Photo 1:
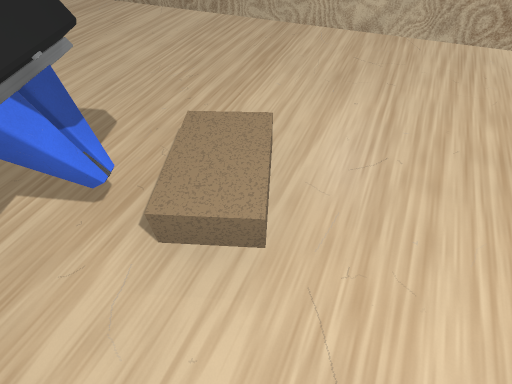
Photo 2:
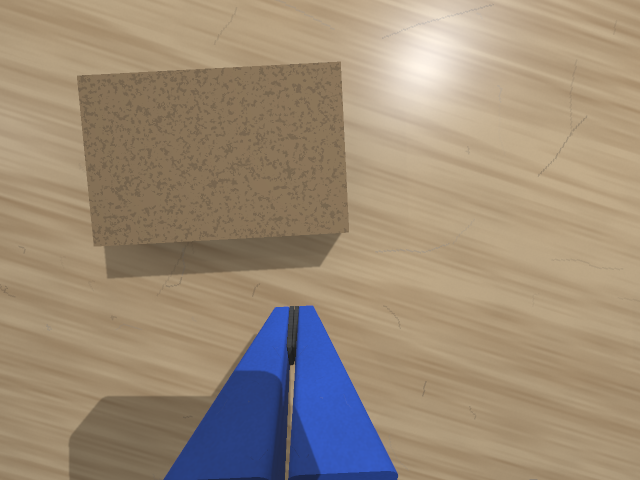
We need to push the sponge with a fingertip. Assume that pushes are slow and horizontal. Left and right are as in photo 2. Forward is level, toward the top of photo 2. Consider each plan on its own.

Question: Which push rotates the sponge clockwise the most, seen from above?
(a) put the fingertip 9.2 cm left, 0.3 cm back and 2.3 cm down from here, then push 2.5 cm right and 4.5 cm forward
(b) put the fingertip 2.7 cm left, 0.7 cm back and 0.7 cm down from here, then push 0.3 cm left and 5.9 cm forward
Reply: (a)

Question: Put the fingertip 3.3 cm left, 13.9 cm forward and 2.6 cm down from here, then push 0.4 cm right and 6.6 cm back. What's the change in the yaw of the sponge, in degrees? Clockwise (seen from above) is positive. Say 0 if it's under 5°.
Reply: 0

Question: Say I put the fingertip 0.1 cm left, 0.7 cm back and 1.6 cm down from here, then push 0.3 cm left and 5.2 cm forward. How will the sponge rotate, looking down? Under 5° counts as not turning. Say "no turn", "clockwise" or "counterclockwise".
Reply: counterclockwise

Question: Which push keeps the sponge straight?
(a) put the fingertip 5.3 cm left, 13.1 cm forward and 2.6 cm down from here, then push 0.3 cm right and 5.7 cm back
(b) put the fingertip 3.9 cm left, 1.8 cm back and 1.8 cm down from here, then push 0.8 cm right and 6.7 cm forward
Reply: (b)

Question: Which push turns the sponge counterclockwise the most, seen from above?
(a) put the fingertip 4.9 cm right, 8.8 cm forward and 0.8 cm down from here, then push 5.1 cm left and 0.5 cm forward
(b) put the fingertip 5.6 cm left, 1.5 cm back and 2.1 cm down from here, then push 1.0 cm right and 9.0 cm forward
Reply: (a)

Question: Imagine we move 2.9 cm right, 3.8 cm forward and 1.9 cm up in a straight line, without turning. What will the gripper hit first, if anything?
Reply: Nothing
